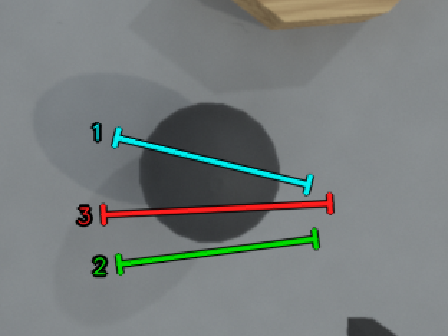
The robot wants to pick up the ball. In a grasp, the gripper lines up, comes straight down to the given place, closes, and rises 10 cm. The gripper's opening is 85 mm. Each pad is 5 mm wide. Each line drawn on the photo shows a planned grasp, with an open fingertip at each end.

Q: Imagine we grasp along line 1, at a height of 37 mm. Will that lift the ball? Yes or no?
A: Yes
